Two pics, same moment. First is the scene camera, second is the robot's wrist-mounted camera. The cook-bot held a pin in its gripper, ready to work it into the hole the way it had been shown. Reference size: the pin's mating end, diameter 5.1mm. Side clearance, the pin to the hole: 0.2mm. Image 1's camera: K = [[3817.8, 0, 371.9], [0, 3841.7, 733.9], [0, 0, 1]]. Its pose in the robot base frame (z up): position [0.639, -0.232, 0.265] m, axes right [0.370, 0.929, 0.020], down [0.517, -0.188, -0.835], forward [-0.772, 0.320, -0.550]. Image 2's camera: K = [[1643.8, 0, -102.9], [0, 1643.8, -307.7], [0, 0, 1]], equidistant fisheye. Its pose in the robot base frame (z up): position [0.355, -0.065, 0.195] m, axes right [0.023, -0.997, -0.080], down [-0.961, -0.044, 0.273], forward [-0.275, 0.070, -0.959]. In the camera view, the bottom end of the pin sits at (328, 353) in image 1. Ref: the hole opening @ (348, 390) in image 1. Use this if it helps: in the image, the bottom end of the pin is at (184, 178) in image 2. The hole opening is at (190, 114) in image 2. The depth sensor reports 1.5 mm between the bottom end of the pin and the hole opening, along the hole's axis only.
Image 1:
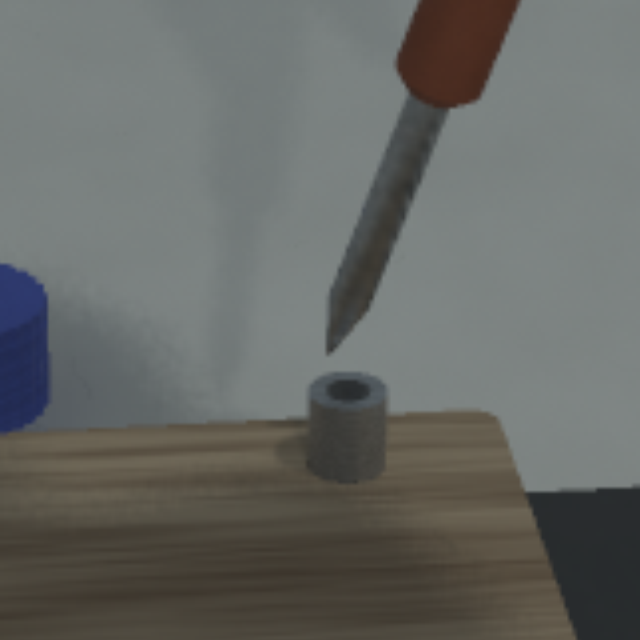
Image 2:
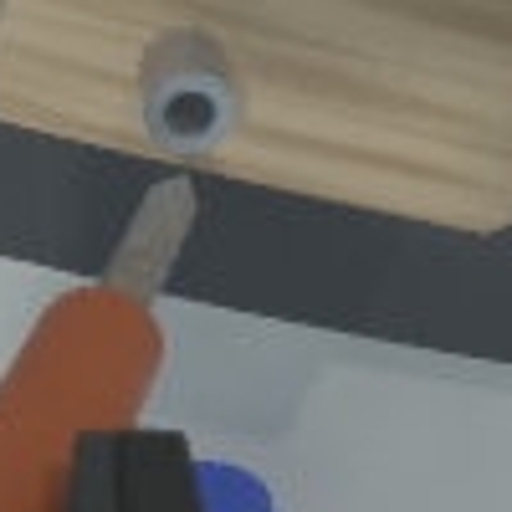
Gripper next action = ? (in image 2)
Swing the pin's back end 13° to the right and 14° further from the camera, pivoting on its leading end. Move the pin 1.6 mm to the right and 6.5 mm nearer to the camera. Then guide it straight in.
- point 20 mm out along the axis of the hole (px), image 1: (351, 234)
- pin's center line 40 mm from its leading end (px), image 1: (443, 64)
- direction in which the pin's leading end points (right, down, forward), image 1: [-0.33, 0.75, 0.58]
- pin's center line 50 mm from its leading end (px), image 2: (63, 412)
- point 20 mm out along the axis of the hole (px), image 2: (207, 226)
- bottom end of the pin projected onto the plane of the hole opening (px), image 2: (182, 170)
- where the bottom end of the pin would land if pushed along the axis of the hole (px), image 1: (328, 364)
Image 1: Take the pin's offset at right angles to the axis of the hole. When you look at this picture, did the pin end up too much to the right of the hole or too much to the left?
left
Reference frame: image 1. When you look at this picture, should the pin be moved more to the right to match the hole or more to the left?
right
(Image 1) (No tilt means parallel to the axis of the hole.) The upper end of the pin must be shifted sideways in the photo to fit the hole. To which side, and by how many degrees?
Left, 18°
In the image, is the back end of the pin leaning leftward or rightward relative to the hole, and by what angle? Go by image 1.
Rightward, 18°
